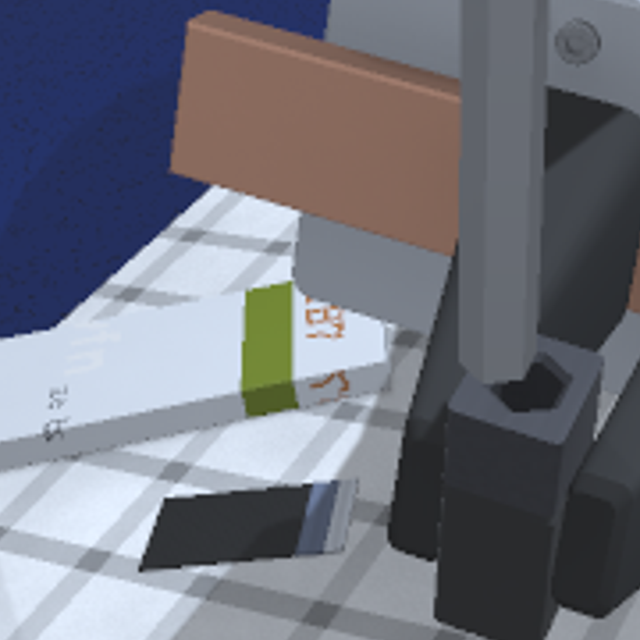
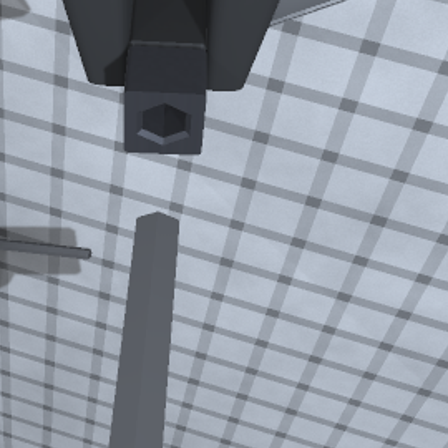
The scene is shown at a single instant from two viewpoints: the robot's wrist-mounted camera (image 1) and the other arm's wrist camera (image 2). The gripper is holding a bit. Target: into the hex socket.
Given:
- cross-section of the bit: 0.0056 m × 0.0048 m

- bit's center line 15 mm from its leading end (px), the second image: [145, 347]
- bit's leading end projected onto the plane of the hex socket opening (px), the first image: [489, 448]
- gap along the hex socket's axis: 8.5 mm
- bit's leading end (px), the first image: [497, 360]
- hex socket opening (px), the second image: [163, 124]
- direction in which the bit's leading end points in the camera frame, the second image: [0.04, -0.70, 0.71]
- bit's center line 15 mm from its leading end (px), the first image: [501, 192]
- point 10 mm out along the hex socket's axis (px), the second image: [160, 192]
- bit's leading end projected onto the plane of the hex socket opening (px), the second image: [160, 166]
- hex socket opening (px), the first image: [528, 381]
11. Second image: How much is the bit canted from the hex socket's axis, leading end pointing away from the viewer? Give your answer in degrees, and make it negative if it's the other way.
-1.6
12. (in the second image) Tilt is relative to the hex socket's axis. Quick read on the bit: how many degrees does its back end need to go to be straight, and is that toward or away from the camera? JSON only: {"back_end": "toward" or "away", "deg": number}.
{"back_end": "toward", "deg": 1.6}
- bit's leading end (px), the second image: [158, 223]
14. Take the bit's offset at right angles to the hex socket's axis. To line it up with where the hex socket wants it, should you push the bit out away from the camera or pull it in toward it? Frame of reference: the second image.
Pull in
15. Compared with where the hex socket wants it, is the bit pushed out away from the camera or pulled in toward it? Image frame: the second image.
Pushed out
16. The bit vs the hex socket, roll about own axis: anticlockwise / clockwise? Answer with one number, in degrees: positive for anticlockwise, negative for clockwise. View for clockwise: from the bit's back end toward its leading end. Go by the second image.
0.8
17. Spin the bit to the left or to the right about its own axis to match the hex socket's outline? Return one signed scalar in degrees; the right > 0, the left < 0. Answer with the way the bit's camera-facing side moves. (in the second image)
0.8
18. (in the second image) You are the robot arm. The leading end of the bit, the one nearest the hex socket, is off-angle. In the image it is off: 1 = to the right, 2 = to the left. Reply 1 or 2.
1
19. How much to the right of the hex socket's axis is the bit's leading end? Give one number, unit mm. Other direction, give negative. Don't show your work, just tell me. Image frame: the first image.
-2.4
